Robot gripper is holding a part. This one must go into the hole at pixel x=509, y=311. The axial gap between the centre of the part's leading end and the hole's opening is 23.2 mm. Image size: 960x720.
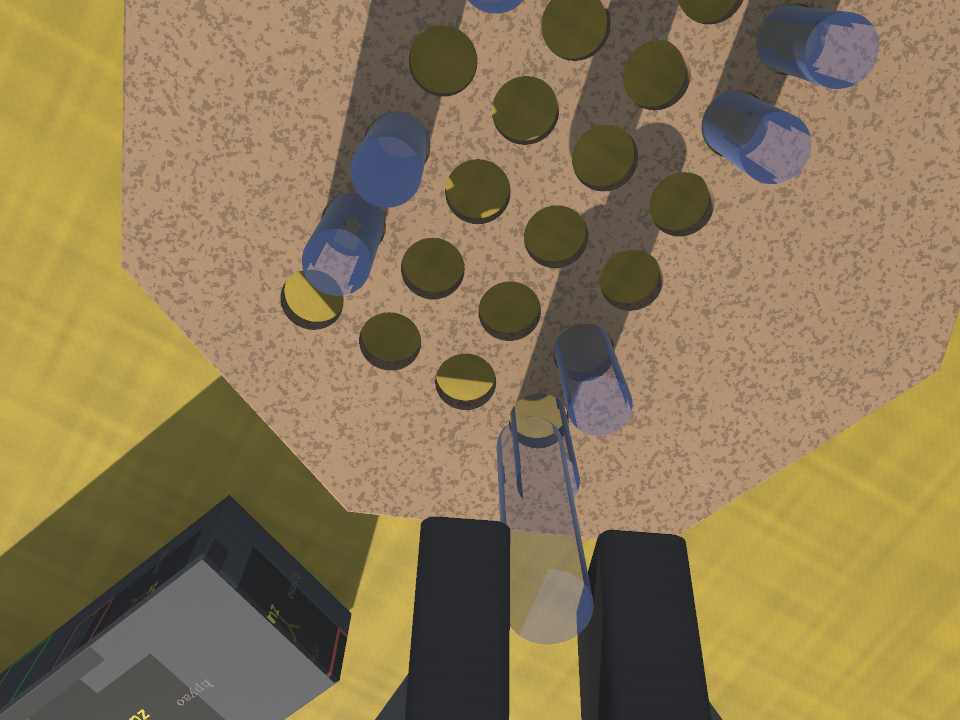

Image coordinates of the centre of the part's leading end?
(529, 443)

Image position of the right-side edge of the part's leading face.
(559, 439)

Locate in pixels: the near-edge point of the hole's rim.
(505, 281)

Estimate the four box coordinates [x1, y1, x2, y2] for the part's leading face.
[499, 416, 559, 469]

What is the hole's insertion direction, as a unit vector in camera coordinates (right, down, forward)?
[-0.01, -0.36, 0.93]

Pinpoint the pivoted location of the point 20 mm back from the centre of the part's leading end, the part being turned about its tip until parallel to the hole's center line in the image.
(539, 521)

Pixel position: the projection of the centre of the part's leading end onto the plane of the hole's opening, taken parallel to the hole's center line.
(520, 376)

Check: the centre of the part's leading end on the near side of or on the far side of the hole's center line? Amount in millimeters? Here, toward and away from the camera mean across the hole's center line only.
10.4 mm to the far side

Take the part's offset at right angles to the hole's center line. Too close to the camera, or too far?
Too far.

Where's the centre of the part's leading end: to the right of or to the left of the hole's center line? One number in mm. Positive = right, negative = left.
0.5
